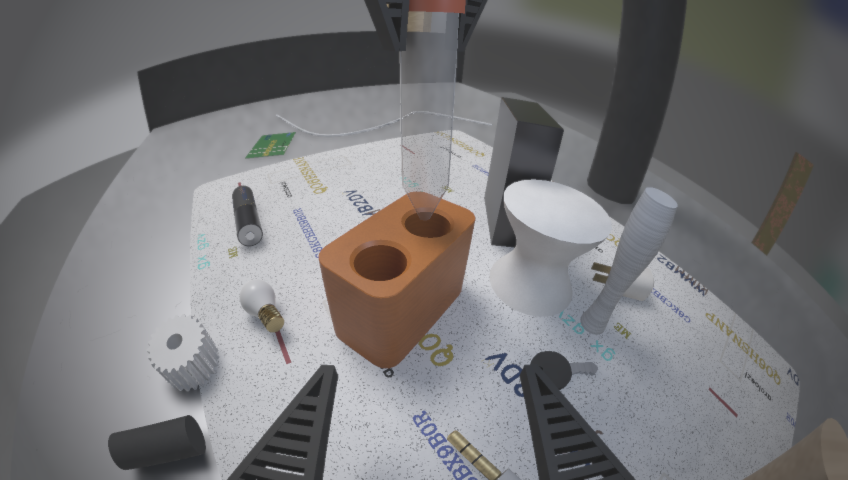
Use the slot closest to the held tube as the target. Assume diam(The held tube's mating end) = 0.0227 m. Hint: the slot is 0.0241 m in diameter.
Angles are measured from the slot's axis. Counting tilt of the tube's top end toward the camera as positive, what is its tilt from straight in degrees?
3°
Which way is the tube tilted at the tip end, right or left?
Right
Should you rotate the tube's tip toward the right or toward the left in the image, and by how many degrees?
Toward the left, 2°
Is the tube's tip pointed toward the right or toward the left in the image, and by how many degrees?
Toward the right, 2°
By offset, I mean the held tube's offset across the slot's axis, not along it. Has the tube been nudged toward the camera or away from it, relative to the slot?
Away from it
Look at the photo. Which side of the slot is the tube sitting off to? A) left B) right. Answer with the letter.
A
